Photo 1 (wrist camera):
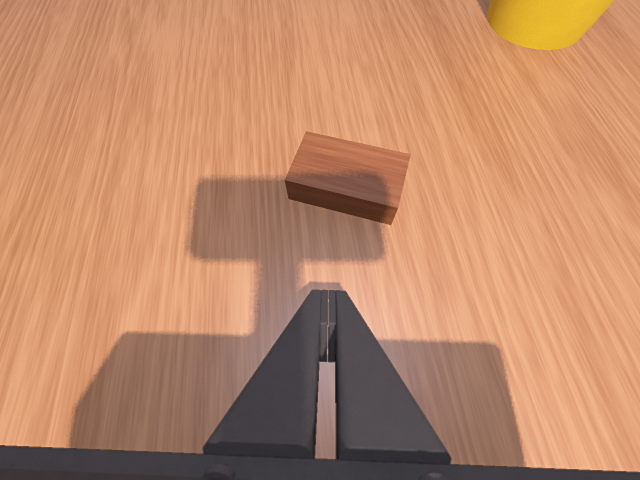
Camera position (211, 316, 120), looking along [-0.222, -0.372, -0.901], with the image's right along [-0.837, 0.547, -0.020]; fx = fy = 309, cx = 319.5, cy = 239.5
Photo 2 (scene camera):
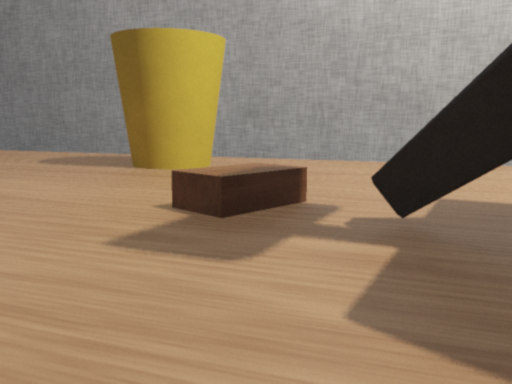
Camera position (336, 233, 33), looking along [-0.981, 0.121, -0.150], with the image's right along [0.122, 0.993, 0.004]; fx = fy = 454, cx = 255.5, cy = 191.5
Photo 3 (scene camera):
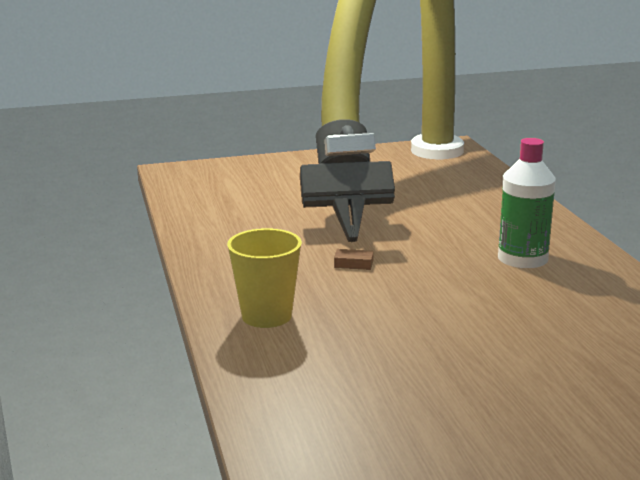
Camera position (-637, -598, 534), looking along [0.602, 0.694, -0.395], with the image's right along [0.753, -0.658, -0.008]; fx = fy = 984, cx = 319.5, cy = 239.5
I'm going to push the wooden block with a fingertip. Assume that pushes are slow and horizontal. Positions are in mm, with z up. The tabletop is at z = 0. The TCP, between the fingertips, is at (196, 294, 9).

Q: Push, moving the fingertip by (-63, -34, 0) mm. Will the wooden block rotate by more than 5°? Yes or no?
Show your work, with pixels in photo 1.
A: The push goes from (328, 307) to (402, 166).
In photo 1, it goes mostly up.
The center of mass is at (347, 177).
The push's line passes right of the center of mass.
Pushing up, right of the center of mass, turns it counterclockwise.
Answer: Yes

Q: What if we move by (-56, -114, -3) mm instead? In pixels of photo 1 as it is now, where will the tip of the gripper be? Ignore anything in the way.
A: (296, 79)

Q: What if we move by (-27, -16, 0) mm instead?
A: (361, 237)

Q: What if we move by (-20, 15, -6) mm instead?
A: (393, 314)

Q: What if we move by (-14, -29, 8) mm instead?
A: (315, 219)
